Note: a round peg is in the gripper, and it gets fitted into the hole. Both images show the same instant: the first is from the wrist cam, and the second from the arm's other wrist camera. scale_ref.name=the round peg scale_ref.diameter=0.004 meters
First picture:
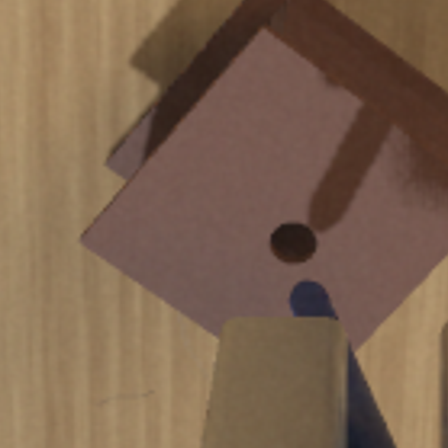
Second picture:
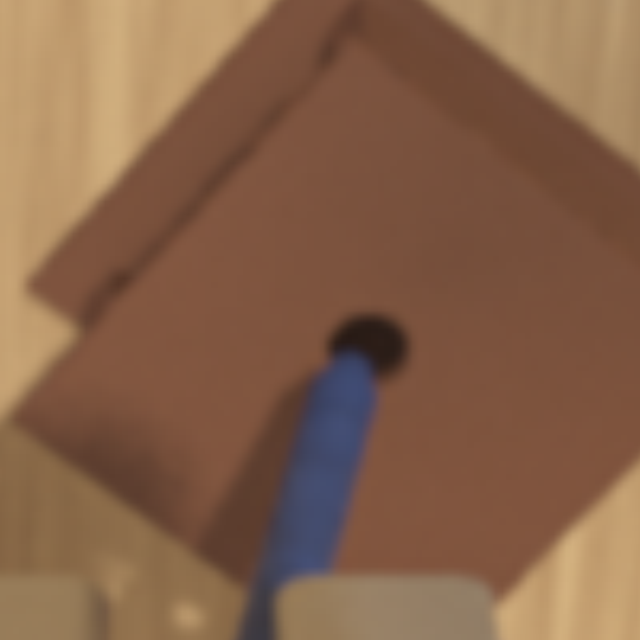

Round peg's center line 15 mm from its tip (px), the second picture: (305,528)
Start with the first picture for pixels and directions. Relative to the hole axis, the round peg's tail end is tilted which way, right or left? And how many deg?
Right, 11°
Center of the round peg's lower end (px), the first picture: (304,290)
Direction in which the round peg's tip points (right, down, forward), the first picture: [-0.20, -0.23, 0.95]
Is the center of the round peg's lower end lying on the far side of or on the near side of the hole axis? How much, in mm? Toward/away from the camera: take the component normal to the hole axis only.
Far side, 1.8 mm
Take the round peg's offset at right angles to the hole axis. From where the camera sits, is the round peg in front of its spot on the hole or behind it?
behind
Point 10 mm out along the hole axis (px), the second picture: (377,429)
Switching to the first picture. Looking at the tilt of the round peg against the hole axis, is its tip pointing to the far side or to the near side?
Far side
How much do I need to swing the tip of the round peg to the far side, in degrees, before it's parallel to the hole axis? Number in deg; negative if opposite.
-9
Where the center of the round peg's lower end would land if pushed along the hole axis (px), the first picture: (307,259)
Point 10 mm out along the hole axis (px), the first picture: (288,289)
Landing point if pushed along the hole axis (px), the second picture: (344,321)
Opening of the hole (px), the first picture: (293,243)
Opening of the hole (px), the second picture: (368,350)
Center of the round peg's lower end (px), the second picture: (349,372)
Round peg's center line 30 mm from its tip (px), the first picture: (357,415)
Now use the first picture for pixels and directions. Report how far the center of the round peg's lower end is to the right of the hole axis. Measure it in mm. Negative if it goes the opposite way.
+1.7
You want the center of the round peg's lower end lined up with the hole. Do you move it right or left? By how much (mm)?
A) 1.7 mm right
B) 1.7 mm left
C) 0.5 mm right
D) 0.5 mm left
B
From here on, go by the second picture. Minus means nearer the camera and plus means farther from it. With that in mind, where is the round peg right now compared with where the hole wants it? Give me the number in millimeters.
-2.1 mm
